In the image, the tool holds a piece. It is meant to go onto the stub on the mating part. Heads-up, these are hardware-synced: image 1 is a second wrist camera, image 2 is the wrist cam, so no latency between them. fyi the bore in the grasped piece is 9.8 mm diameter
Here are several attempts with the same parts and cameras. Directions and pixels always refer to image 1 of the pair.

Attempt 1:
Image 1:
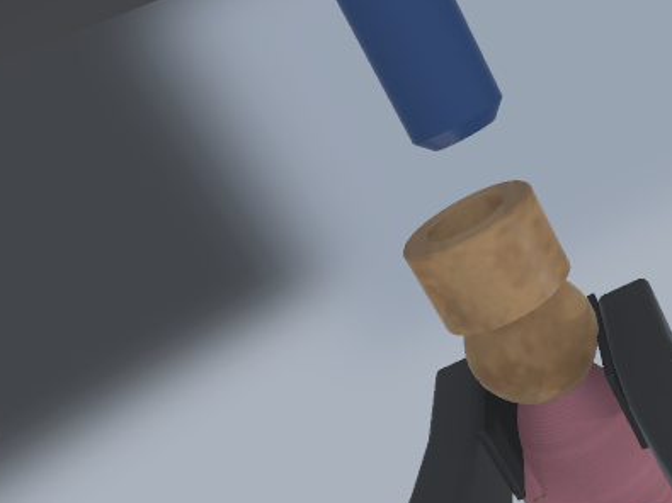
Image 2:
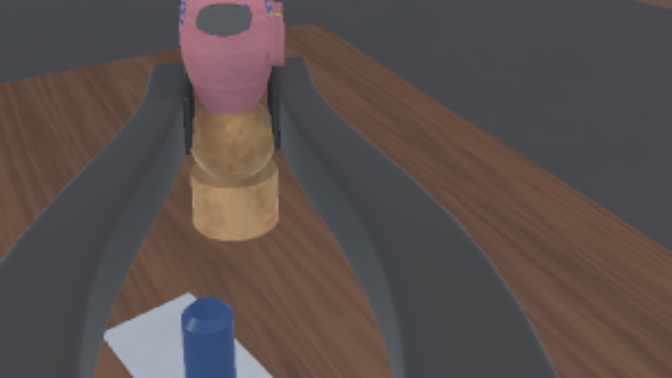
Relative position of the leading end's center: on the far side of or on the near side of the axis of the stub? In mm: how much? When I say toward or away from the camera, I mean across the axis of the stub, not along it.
Far side, 14 mm
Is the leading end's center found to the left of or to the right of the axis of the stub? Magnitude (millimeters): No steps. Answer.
Left, 4 mm
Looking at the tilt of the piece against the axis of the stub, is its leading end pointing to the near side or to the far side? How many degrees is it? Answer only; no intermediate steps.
Near side, 5 degrees

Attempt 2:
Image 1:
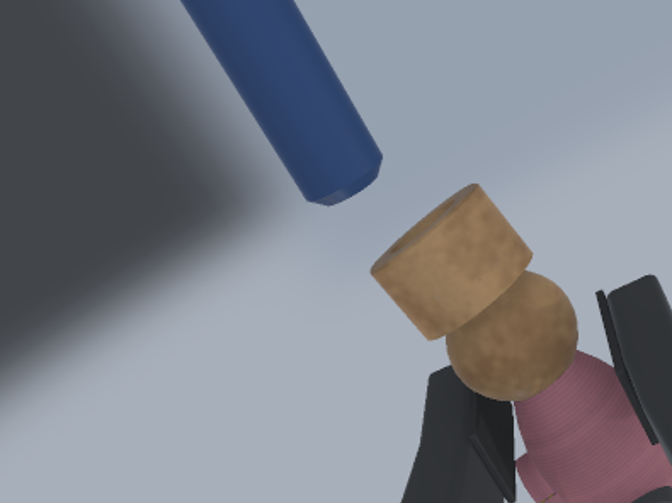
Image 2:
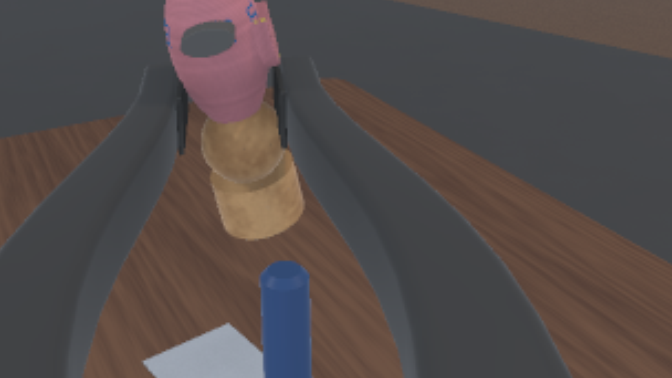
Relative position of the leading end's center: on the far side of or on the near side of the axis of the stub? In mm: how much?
Far side, 5 mm
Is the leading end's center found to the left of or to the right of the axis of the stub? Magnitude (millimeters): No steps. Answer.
Right, 5 mm
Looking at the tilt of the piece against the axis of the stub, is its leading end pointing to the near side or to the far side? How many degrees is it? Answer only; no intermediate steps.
Far side, 9 degrees

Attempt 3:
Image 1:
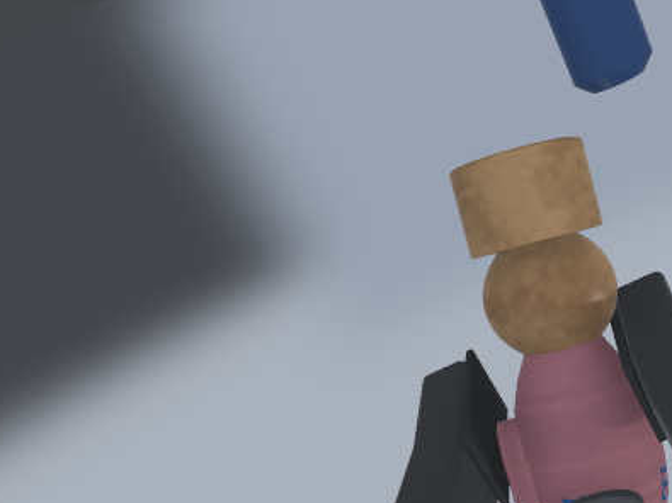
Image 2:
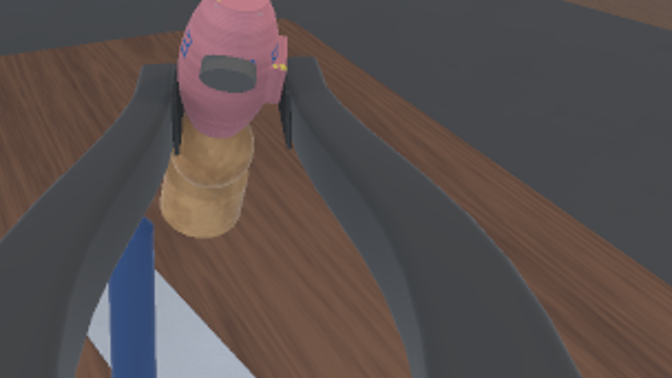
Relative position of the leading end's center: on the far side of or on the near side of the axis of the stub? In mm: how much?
Far side, 1 mm
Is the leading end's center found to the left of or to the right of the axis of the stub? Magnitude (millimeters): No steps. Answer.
Left, 14 mm
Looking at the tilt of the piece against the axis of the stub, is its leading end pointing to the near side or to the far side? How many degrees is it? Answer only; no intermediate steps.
Far side, 16 degrees
